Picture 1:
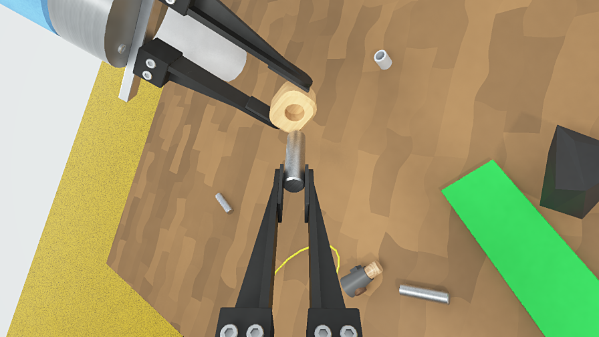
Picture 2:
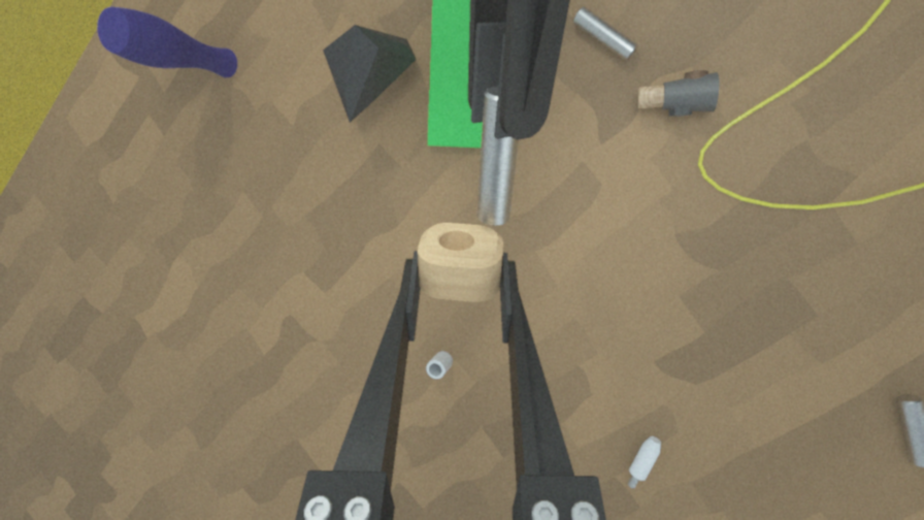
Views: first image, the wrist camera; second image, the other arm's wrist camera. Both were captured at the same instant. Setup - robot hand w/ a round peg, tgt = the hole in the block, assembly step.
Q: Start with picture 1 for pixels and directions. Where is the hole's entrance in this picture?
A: (294, 113)

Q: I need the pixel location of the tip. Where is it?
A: (296, 137)

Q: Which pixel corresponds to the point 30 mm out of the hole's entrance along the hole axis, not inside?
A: (293, 144)

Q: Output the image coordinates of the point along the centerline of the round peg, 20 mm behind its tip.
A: (295, 158)

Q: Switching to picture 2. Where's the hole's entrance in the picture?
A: (456, 239)

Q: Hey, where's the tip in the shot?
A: (493, 217)

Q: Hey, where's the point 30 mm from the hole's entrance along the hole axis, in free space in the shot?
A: (458, 153)

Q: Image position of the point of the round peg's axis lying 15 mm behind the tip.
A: (496, 178)

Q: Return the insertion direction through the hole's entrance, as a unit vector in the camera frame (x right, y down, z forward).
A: [-0.03, 0.79, 0.61]

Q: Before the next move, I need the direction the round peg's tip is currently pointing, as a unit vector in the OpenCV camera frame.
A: [-0.04, 0.78, 0.62]

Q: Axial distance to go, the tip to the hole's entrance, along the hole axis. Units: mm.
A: 3.2 mm

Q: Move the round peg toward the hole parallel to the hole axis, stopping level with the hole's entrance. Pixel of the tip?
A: (492, 225)

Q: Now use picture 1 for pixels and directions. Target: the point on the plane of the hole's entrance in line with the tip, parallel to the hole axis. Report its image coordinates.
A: (296, 134)

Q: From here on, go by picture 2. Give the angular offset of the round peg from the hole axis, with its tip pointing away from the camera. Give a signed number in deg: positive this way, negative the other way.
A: 1

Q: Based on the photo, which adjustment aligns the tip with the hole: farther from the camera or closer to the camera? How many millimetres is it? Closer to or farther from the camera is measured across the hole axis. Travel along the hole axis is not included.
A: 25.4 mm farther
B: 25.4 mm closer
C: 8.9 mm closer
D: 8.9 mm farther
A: C

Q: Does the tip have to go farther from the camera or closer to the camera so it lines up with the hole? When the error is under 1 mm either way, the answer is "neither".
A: closer

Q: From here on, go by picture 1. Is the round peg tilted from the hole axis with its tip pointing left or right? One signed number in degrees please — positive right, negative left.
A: 1

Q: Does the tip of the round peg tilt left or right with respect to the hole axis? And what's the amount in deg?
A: 1° right
